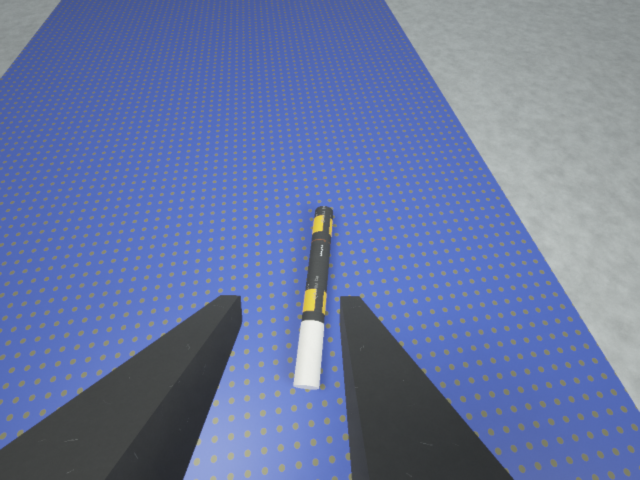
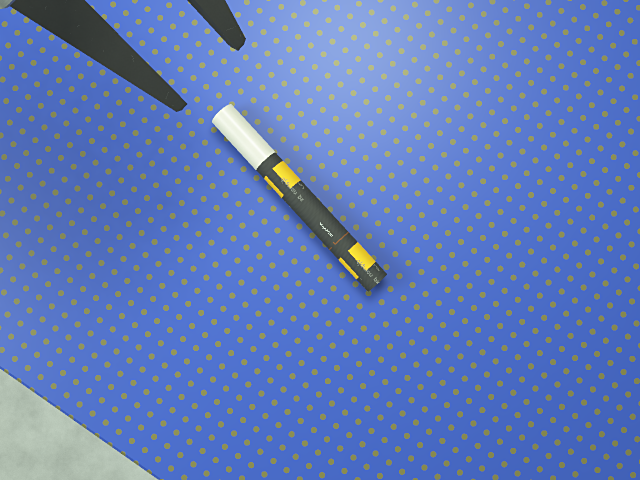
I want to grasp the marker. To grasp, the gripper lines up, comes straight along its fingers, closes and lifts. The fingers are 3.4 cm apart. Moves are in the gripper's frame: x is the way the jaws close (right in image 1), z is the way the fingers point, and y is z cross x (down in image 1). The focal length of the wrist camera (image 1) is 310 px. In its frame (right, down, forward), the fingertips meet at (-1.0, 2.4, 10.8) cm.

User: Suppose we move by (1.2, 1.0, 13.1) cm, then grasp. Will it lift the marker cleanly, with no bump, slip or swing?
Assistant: No

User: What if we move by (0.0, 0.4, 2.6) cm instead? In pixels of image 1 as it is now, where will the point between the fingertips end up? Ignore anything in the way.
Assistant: (297, 286)

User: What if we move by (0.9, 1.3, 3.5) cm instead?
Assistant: (317, 295)

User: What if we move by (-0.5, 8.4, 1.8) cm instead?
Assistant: (288, 446)

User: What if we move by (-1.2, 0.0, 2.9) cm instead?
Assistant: (269, 274)
